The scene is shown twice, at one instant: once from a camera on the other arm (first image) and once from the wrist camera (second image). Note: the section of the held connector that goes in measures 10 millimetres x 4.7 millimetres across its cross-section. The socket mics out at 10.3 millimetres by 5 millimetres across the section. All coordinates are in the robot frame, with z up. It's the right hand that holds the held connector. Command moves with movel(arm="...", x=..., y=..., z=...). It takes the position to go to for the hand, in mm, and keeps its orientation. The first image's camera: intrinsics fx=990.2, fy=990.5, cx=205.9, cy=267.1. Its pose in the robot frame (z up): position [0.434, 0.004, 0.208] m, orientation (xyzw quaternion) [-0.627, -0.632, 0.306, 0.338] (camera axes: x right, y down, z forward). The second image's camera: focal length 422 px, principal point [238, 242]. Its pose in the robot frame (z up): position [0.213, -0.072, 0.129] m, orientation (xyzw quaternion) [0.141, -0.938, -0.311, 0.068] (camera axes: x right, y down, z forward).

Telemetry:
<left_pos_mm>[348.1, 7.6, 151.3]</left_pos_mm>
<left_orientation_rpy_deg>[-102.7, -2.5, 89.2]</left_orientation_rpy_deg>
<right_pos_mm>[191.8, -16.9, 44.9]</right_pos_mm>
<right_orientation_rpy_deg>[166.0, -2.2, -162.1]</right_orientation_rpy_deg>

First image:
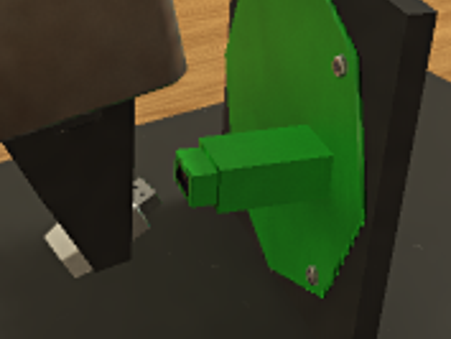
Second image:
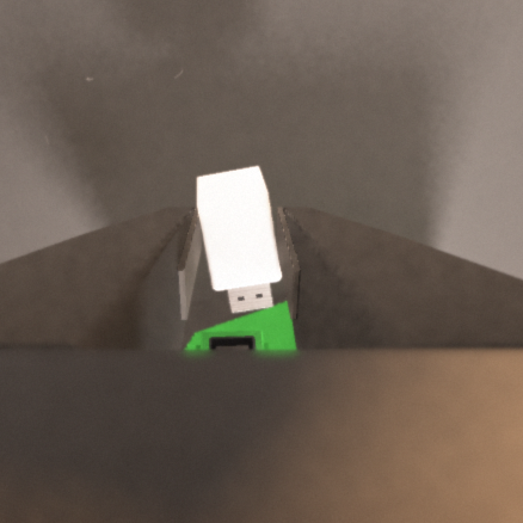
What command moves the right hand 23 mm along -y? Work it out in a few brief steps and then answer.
Now at [191.8, -16.9, 44.9]
Move by [0.0, -23.0, 0.0]
x: 191.8 + 0.0 = 191.8
y: -16.9 - 23.0 = -39.9
z: 44.9 + 0.0 = 44.9
=> movel(arm="right", x=191.8, y=-39.9, z=44.9)
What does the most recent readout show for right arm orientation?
[166.0, -2.2, -162.1]
